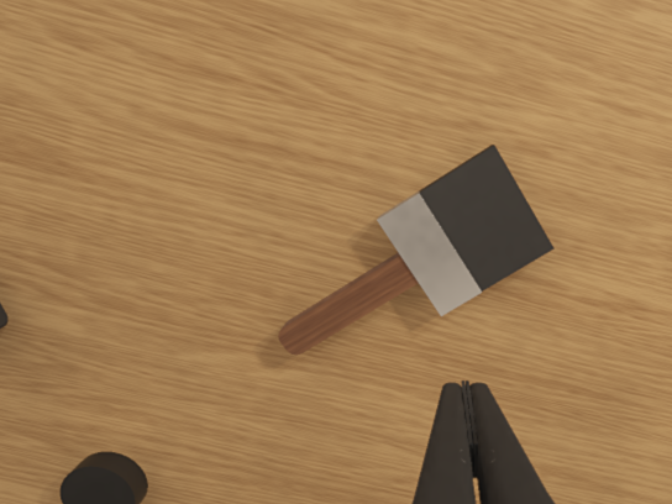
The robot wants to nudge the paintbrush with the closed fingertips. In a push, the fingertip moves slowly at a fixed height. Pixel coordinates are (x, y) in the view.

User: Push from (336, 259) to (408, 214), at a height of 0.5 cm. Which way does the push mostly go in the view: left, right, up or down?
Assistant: right

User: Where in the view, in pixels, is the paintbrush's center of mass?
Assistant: (427, 255)

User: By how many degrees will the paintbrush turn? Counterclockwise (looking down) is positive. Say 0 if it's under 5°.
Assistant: -14
